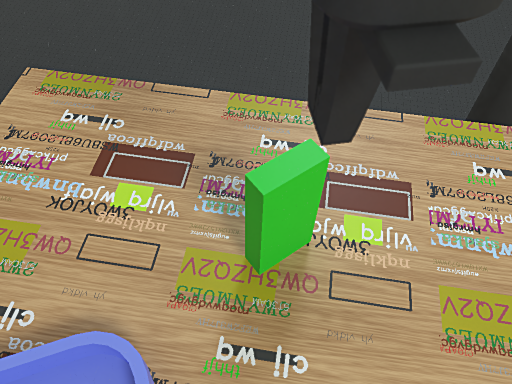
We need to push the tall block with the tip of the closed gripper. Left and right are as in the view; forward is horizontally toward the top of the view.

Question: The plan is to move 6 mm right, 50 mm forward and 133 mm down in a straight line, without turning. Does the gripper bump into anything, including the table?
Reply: Yes
